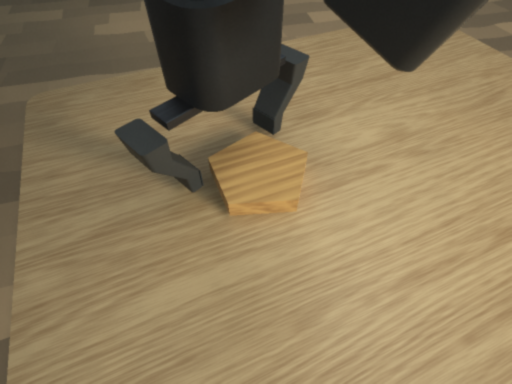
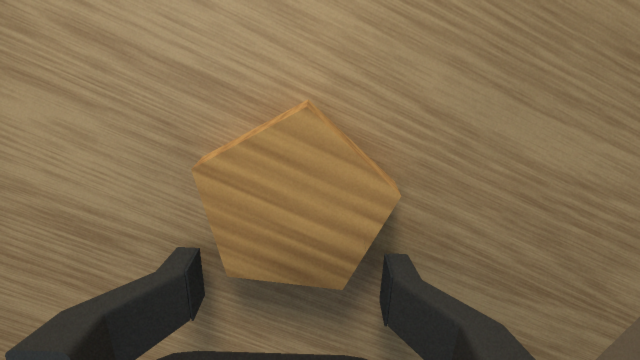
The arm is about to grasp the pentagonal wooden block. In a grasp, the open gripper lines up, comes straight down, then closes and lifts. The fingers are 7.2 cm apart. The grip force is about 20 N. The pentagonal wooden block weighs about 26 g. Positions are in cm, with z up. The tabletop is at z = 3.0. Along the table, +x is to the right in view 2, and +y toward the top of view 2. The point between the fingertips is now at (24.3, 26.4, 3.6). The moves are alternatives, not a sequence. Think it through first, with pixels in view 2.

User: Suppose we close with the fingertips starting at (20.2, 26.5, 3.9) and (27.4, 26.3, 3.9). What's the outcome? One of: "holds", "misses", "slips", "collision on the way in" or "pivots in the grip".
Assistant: Open fingertips: (188, 276) and (369, 282)
Their height above the table: 0.9 cm
Way in: clear.
The fingers overlap it by 0.4 cm from their tips.
Width at the pads: 5.0 cm
Once gripped, the pads press on it about 20° from head-on.
Weight: about 26 g
Center of mass: (295, 205), 2.7 cm horizontally from the middle of where it's gripped
The pads can hold that.
Answer: holds

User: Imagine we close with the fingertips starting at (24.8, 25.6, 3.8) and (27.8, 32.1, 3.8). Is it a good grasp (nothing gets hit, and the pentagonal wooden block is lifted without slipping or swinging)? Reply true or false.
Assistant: Open fingertips: (303, 293) and (389, 138)
Their height above the table: 0.8 cm
Way in: clear.
The fingers overlap it by 0.5 cm from their tips.
Width at the pads: 5.9 cm
Once gripped, the pads press on it about 20° from head-on.
Weight: about 26 g
Center of mass: (295, 205), 1.9 cm horizontally from the middle of where it's gripped
The pads can hold that.
Answer: true

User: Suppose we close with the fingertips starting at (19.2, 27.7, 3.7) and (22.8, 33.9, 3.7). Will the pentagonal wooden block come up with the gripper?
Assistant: Open fingertips: (160, 247) and (237, 84)
Their height above the table: 0.7 cm
Way in: clear.
The fingers overlap it by 0.6 cm from their tips.
They meet a corner or a slope.
That's too steep for friction to hold.
Answer: No

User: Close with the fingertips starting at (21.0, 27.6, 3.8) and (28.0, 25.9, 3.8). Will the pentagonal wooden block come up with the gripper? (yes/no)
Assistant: Open fingertips: (205, 252) and (384, 289)
Their height above the table: 0.8 cm
Way in: clear.
The fingers overlap it by 0.4 cm from their tips.
Width at the pads: 5.3 cm
Once gripped, the pads press on it about 20° from head-on.
Weight: about 26 g
Center of mass: (295, 205), 2.4 cm horizontally from the middle of where it's gripped
The pads can hold that.
Answer: yes

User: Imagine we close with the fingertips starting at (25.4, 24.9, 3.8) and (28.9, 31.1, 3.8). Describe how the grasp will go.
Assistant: Open fingertips: (318, 307) and (420, 166)
Their height above the table: 0.8 cm
Way in: clear.
The fingers overlap it by 0.5 cm from their tips.
Width at the pads: 5.1 cm
Once gripped, the pads press on it about 20° from head-on.
Weight: about 26 g
Center of mass: (295, 205), 2.6 cm horizontally from the middle of where it's gripped
The pads can hold that.
Answer: It's held firmly, and lifts cleanly.

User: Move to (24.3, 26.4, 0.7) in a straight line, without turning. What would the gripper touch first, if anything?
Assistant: Path of the gripper's tip: (292, 274) to (297, 235)
Height above the table: 0.6 cm to -2.3 cm
After 0.7 cm, a finger hits the table at (383, 243).
Answer: The table
